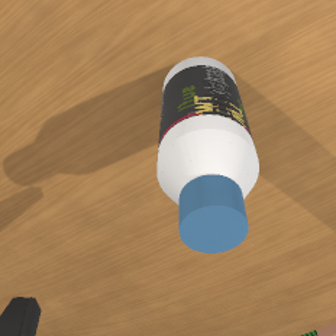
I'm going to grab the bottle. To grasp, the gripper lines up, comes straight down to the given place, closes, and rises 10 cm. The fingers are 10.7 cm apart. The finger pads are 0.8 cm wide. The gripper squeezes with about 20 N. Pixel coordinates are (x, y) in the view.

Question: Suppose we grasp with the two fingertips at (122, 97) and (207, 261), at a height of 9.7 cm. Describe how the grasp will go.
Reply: It slips out as the fingers close.
